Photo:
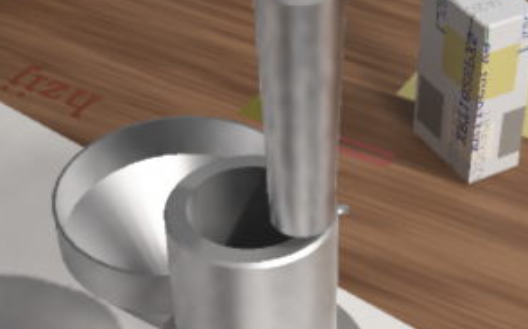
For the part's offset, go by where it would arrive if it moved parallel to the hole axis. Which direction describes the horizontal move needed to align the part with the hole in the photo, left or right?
Left
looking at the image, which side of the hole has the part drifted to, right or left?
right
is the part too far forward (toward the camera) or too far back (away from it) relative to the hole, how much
too far forward, 3.8 mm
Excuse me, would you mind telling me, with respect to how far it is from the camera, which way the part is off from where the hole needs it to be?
Too near the camera
